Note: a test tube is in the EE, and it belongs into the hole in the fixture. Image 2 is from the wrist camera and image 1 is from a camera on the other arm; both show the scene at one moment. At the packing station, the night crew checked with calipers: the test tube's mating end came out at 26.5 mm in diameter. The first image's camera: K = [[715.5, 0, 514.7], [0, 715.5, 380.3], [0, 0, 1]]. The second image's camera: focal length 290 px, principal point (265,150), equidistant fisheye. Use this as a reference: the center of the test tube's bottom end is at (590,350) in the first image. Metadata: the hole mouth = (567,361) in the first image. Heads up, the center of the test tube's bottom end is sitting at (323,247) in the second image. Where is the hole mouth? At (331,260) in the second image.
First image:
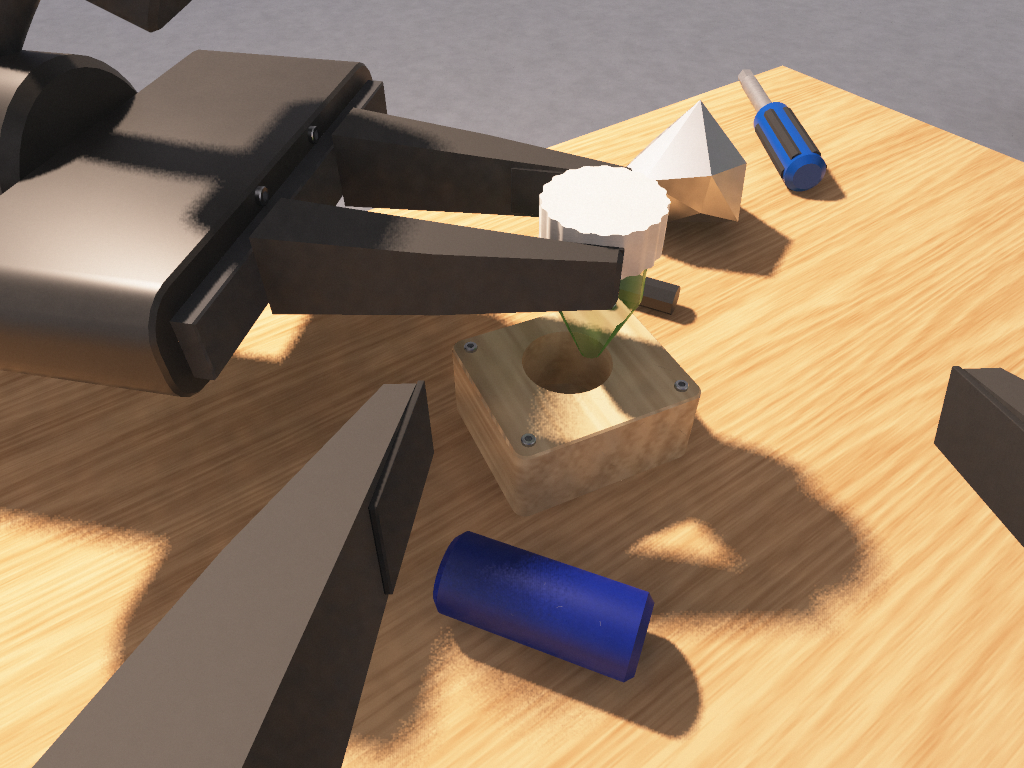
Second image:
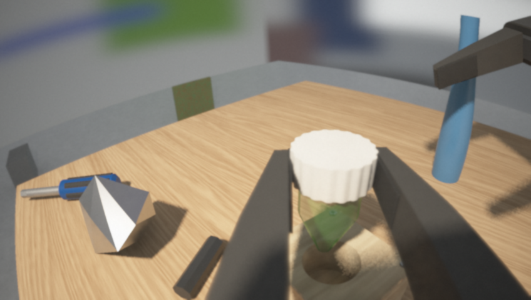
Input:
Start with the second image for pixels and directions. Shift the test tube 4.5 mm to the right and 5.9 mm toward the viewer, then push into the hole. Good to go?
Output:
Yes. It's already straight, so go ahead.
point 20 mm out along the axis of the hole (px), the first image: (571,311)
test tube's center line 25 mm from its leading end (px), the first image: (596,286)
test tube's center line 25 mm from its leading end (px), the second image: (328,207)
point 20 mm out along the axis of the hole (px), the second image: (335,230)
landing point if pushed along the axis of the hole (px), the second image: (323,251)
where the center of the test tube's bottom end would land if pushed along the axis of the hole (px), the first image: (589,357)
